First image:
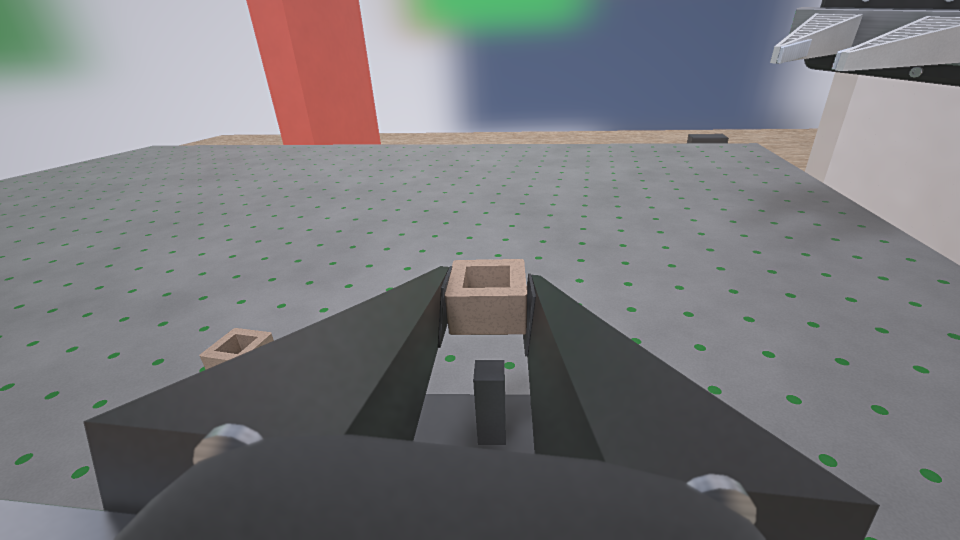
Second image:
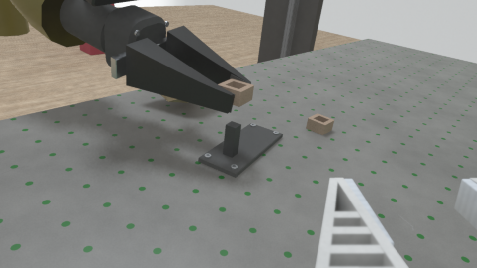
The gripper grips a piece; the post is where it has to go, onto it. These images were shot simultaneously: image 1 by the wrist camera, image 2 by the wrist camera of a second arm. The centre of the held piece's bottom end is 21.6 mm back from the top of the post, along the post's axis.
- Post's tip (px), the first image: (489, 369)
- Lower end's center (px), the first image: (488, 313)
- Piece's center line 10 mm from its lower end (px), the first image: (487, 283)
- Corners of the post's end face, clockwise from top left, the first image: (475, 360), (504, 360), (504, 380), (473, 380)
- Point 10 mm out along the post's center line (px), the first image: (487, 344)
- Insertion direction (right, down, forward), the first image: [0.05, 0.89, 0.46]
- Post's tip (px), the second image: (233, 124)
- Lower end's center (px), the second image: (234, 99)
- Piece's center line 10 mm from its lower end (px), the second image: (236, 87)
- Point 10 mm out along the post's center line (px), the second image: (234, 113)
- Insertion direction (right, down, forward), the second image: [-0.11, 0.88, 0.46]
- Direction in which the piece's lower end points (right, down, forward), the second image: [-0.10, 0.88, 0.46]
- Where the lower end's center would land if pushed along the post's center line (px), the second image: (232, 124)
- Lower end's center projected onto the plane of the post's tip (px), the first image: (491, 372)
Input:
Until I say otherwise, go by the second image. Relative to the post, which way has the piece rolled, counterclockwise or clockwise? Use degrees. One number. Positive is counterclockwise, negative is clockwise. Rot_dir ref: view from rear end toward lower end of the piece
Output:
0.0
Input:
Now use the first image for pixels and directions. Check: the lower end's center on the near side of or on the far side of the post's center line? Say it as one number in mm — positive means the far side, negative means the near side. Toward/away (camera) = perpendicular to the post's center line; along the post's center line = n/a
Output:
-1.0
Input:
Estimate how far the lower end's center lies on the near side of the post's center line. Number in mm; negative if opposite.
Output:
1.0
